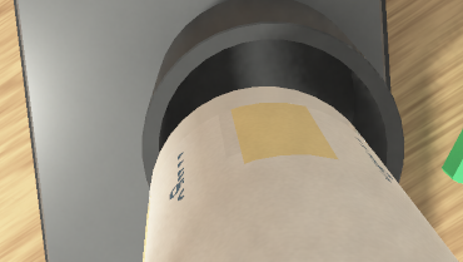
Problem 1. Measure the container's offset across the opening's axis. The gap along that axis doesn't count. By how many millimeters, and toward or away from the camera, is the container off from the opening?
3.7 mm away from the camera.

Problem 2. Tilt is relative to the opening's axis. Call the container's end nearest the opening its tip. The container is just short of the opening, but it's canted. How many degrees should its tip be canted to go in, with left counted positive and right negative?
-3°

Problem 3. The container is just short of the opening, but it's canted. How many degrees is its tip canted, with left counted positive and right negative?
+3°

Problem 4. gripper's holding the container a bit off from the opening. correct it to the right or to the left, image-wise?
to the right

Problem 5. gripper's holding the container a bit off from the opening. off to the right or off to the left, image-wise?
to the left

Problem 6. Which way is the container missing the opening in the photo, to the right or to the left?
It's missing it to the left.
